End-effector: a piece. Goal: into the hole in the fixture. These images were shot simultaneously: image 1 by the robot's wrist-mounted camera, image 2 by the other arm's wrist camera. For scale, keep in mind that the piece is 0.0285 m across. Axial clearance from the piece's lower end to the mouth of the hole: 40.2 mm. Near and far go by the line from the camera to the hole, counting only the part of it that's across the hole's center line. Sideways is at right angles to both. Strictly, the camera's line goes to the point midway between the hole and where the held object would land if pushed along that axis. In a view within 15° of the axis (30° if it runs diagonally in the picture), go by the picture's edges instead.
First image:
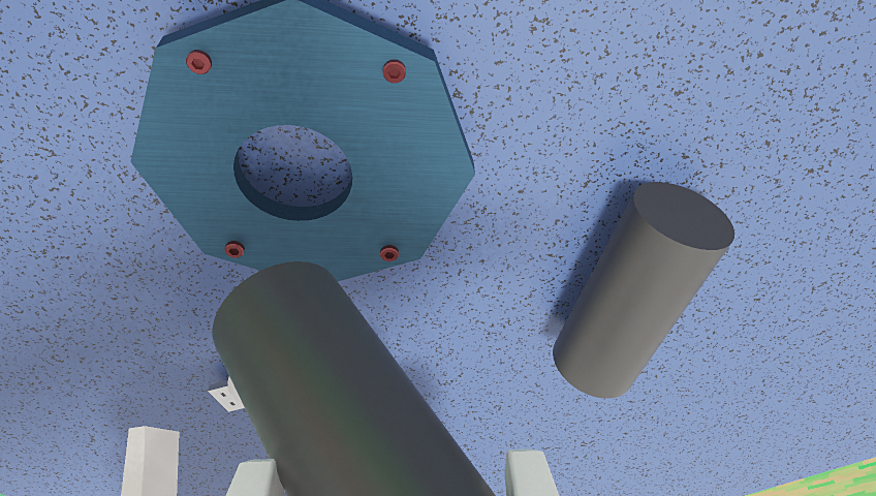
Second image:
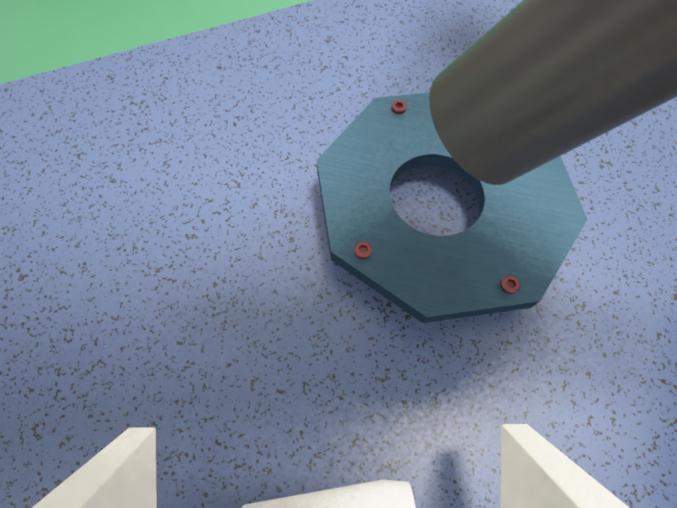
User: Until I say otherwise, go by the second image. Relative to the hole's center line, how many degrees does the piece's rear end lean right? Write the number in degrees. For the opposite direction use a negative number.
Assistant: 29
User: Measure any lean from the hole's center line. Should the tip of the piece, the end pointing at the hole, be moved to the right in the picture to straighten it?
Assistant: Yes
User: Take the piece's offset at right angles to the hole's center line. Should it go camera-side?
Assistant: No.
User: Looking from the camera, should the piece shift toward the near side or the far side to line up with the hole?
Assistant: Far side
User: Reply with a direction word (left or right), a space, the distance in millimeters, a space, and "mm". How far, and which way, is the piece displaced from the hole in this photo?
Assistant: right 2.8 mm
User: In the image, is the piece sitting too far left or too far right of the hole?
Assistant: Right
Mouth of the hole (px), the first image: [293, 175]
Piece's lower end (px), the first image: [279, 316]
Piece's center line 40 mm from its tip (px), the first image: [366, 459]
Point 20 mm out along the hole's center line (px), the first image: [282, 227]
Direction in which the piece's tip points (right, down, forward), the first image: [-0.54, -0.56, 0.64]
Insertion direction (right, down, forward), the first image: [-0.04, -0.67, 0.74]
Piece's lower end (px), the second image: [478, 125]
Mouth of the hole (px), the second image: [437, 193]
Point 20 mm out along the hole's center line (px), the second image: [453, 153]
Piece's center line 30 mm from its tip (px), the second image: [613, 34]
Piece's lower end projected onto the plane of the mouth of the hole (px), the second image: [437, 215]
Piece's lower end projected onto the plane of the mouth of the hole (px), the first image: [301, 200]
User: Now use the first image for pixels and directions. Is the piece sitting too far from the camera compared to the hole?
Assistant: Yes
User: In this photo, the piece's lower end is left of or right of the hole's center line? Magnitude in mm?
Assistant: Right, 3.2 mm
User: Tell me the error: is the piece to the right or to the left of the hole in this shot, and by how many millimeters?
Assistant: To the right, 3.2 millimeters
